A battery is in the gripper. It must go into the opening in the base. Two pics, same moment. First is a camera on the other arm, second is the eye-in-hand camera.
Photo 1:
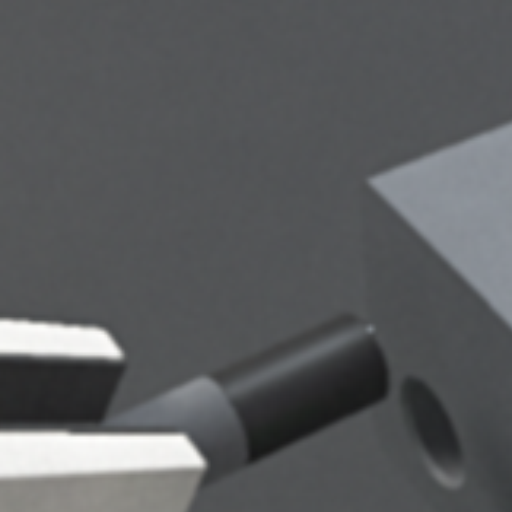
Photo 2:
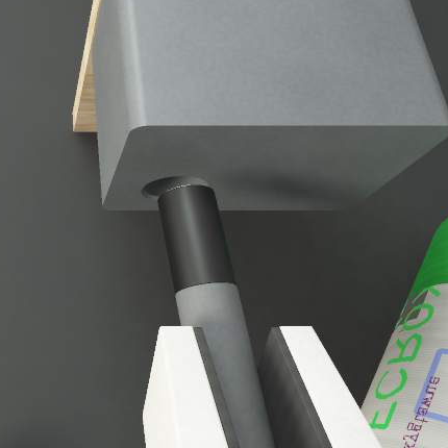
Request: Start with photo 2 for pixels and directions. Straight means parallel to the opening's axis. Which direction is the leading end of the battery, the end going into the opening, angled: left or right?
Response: left
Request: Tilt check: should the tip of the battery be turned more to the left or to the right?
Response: right
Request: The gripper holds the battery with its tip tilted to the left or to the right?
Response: The tip is tilted to the left.
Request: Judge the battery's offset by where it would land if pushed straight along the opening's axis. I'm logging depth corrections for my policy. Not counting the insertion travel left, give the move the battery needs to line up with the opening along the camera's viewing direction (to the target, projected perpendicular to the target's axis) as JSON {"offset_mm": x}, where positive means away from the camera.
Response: {"offset_mm": 13.8}
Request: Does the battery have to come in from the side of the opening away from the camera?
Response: No
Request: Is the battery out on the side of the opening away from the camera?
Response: No
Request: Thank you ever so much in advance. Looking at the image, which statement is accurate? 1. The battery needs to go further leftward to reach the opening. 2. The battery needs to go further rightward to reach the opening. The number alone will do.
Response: 1
